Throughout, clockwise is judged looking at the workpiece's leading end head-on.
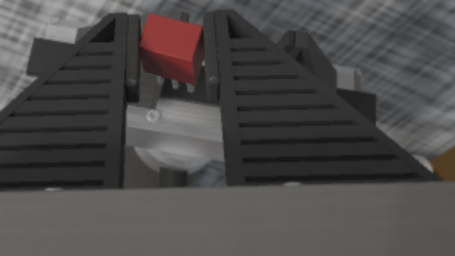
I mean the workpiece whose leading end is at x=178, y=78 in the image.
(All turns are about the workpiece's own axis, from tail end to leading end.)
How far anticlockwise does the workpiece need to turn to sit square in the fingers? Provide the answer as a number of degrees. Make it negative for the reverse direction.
-18
